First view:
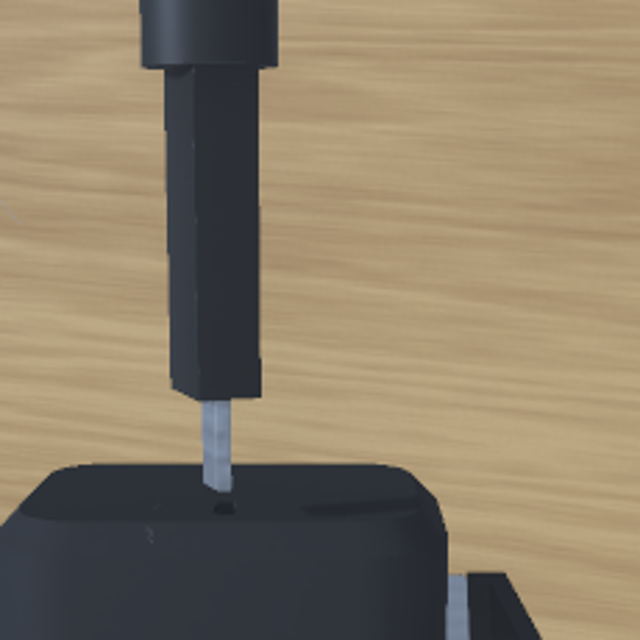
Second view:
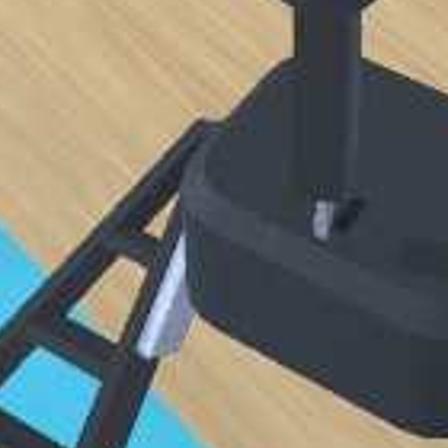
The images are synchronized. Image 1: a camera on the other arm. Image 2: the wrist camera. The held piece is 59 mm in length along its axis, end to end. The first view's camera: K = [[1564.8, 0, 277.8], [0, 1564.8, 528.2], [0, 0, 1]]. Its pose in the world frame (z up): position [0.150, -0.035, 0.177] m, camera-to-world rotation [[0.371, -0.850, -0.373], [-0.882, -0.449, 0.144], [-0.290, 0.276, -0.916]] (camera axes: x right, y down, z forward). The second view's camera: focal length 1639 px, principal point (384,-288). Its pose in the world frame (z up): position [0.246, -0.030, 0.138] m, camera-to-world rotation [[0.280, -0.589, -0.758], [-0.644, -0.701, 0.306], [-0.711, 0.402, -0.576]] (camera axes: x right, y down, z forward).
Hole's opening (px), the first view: (225,508)
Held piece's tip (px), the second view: (324,222)
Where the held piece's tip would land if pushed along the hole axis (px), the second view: (324,241)
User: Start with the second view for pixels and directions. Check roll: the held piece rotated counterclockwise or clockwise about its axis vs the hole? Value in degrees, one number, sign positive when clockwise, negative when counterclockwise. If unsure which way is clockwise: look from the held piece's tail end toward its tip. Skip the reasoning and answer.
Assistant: -22
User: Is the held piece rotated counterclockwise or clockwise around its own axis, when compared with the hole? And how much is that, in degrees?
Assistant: 22° counterclockwise
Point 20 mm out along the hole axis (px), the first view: (220,231)
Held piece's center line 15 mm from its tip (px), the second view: (326,99)
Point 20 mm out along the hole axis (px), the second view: (354,51)
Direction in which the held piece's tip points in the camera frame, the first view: [0.01, 0.97, 0.23]
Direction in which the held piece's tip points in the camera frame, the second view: [-0.03, 0.85, 0.53]
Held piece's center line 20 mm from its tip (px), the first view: (211,197)
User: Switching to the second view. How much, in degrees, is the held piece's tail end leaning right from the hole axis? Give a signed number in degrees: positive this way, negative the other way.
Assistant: 0
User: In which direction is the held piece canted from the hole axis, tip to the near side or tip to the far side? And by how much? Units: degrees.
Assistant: 0°
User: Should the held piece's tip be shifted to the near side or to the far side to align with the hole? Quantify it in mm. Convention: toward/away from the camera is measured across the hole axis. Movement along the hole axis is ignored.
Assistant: 3.0 mm to the far side
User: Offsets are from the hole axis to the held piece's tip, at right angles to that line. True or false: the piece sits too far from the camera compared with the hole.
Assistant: False
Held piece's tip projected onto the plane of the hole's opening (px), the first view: (216,519)
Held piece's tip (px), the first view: (216,485)
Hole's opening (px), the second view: (349,214)
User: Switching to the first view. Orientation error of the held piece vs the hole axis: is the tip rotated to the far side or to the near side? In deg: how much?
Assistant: 0°
